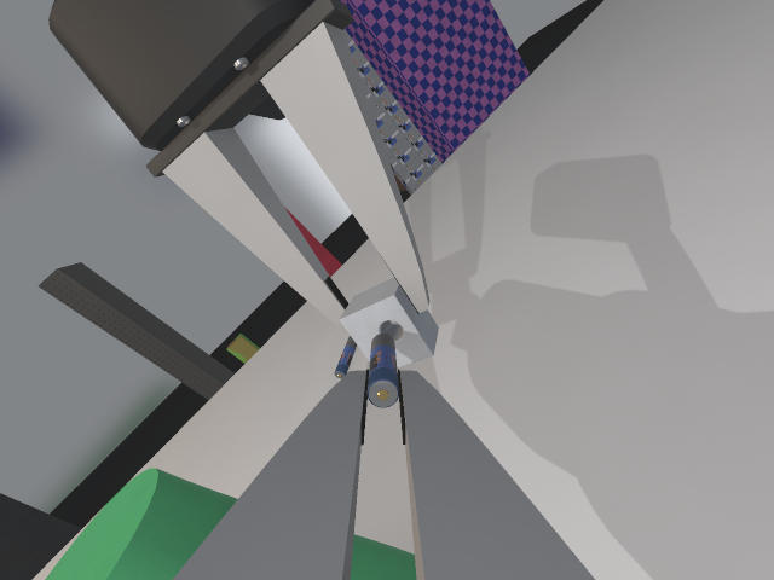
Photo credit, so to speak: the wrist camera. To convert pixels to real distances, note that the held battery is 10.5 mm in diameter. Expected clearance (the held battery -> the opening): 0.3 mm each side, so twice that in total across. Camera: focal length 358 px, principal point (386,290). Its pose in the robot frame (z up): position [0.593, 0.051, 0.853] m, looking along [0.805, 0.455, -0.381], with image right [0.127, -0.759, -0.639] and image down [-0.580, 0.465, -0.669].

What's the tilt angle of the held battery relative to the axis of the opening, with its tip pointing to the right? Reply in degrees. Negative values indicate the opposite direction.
-7.9
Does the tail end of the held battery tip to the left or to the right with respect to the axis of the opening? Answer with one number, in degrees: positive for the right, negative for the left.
+7.9
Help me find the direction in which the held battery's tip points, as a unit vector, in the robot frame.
[0.91, 0.35, -0.22]
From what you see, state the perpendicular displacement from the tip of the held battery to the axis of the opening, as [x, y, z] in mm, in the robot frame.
[-0.1, -1.6, -0.6]
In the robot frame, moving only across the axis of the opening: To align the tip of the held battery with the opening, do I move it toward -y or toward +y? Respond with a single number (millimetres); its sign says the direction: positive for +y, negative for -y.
-1.6
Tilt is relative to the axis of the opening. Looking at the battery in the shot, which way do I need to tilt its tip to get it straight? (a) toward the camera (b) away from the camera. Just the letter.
a
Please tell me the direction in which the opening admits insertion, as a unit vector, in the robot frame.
[0.99, 0.00, -0.16]
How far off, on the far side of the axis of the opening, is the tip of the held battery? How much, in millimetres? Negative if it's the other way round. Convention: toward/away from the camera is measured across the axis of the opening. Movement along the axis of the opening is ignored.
+0.9
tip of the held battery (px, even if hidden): (383,344)
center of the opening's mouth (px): (391,331)
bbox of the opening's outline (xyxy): [379, 321, 403, 341]
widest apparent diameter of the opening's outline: 24 px
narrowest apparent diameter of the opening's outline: 19 px
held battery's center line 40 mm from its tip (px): (383,388)
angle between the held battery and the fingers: 0.0°
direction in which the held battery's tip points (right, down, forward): [-0.01, -0.22, 0.98]
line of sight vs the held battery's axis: 21.3°
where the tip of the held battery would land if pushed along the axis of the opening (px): (387,332)
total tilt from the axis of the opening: 21.0°
